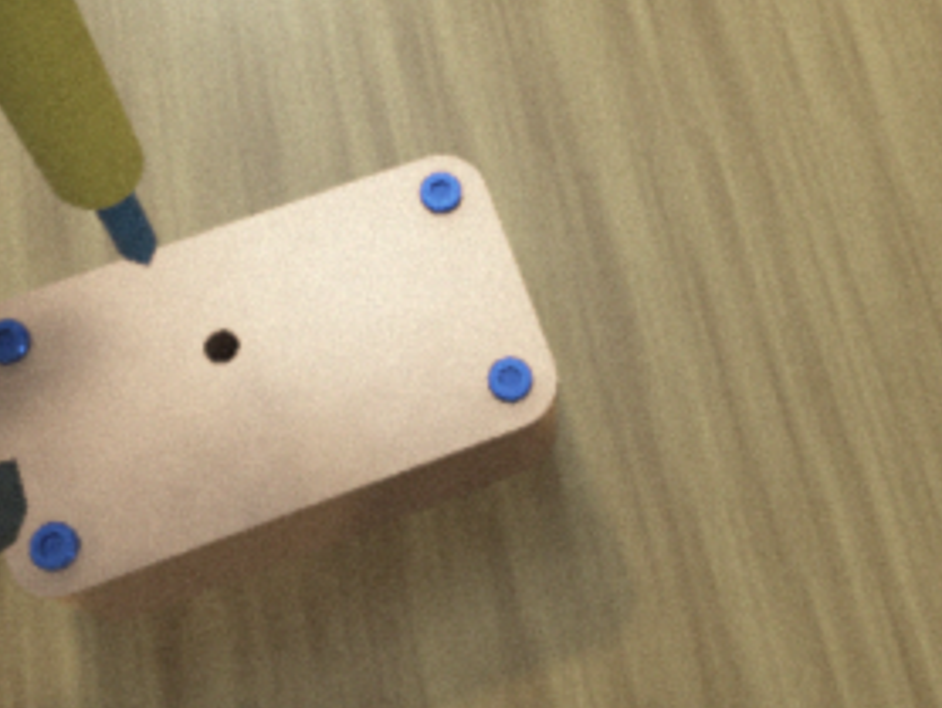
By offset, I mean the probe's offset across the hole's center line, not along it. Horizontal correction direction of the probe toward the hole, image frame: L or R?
R
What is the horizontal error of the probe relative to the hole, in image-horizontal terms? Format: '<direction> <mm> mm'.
left 3.2 mm
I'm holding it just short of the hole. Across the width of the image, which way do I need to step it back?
To the right.
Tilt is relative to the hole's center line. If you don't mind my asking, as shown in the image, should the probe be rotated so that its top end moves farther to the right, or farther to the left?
Its top end should move 5° farther to the left.
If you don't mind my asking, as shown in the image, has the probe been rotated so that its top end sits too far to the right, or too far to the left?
Its top end sits 5° too far to the right.
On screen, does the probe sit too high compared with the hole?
Yes
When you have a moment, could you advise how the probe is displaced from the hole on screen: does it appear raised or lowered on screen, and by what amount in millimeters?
Raised, 2.6 mm
